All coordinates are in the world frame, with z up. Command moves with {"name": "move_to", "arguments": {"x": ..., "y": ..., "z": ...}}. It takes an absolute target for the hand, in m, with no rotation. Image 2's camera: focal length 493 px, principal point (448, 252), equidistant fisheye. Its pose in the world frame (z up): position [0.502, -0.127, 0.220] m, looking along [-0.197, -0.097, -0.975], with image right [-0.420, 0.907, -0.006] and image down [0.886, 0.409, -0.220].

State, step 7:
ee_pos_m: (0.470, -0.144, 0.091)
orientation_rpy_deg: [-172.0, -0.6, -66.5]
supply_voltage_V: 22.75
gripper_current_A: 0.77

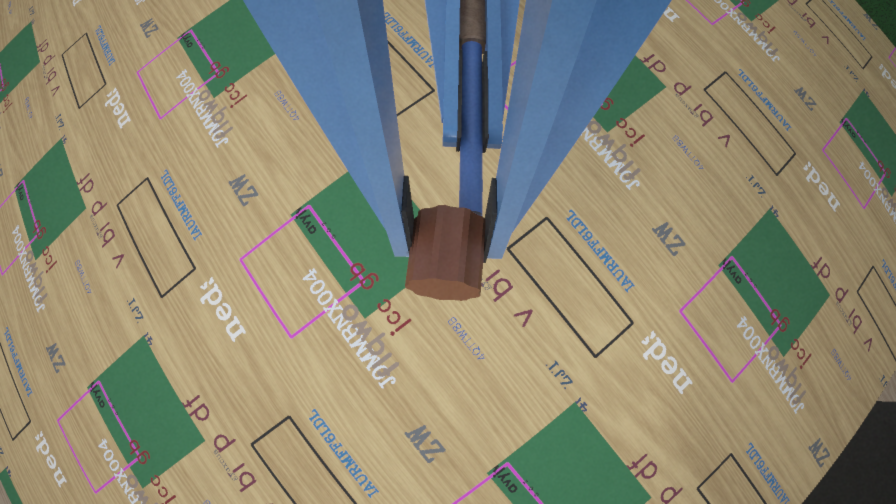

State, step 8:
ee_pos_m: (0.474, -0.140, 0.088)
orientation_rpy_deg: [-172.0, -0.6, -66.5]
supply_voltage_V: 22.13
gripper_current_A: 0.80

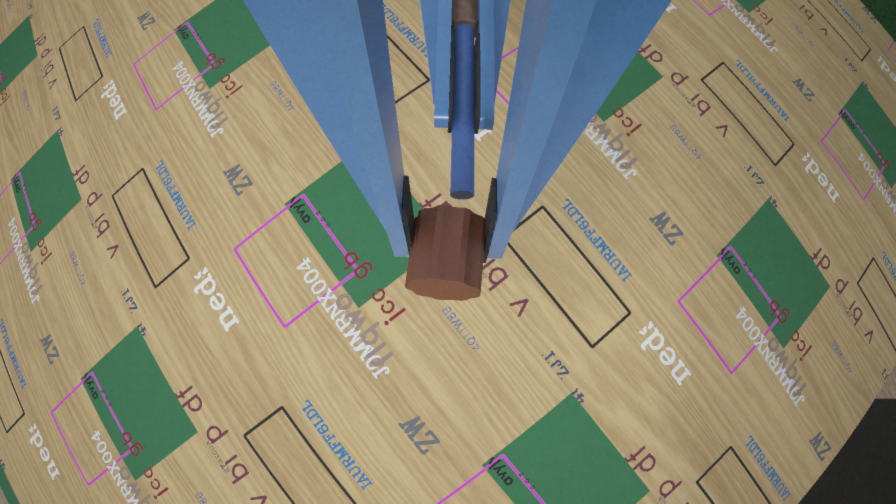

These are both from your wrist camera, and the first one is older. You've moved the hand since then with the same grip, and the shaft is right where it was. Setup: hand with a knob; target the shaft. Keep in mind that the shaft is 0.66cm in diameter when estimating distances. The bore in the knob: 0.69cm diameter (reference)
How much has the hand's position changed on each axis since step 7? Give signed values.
(0.004, 0.004, -0.003)
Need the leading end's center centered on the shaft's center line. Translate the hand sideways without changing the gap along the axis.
{"name": "move_to", "arguments": {"x": 0.473, "y": -0.137, "z": 0.085}}
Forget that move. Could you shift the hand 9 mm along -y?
{"name": "move_to", "arguments": {"x": 0.474, "y": -0.149, "z": 0.088}}
